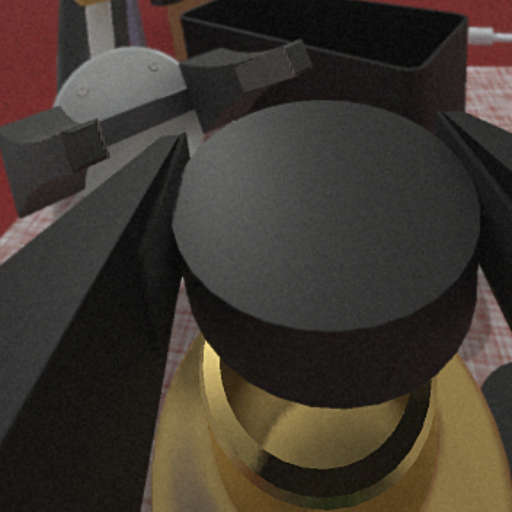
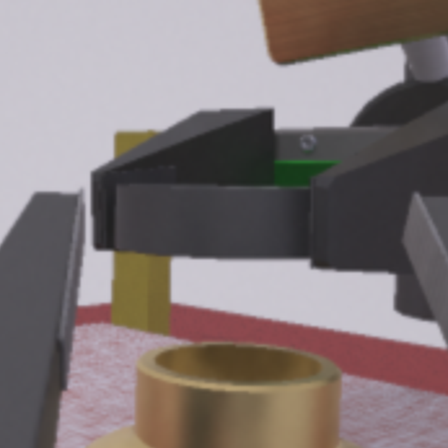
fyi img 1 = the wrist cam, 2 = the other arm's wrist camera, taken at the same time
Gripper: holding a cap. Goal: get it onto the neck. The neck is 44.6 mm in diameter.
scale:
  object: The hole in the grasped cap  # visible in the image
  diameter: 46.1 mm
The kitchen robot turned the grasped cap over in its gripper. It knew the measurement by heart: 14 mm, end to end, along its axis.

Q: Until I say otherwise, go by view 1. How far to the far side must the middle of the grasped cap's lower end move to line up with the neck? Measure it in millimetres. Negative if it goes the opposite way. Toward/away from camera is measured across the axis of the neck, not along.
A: 0.0
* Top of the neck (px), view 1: [312, 342]
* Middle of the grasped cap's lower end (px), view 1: [322, 242]
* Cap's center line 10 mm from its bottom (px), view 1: [318, 196]
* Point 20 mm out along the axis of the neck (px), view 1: [304, 262]
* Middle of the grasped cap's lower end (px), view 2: [226, 249]
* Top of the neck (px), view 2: [237, 361]
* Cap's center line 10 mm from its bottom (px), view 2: [228, 203]
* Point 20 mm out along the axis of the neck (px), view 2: [240, 271]
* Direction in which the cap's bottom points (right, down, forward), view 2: [-0.02, 0.99, 0.10]
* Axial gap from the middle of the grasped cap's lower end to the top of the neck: 24.5 mm
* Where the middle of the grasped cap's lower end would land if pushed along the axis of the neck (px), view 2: [223, 359]
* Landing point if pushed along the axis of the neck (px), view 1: [331, 341]
